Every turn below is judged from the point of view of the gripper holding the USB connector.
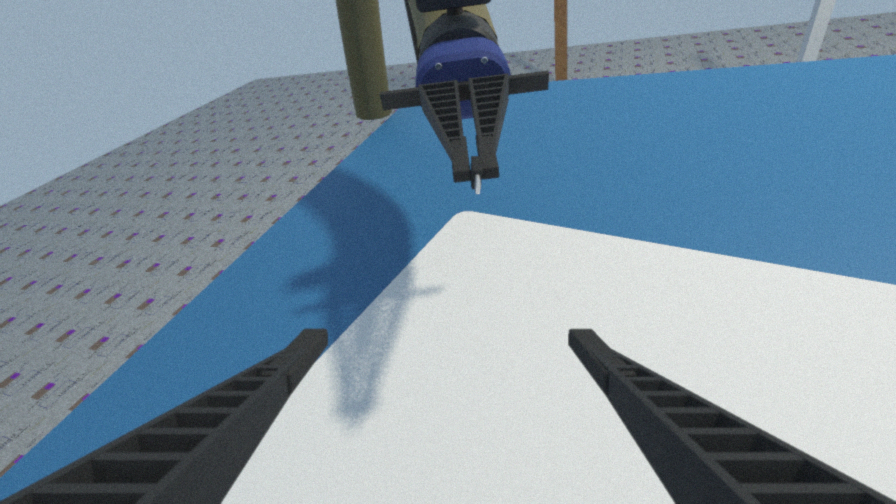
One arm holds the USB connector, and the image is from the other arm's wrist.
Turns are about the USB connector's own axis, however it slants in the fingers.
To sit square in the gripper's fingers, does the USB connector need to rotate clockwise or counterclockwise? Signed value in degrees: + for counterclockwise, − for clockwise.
-8

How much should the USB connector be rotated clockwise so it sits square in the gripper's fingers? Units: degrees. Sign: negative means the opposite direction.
8
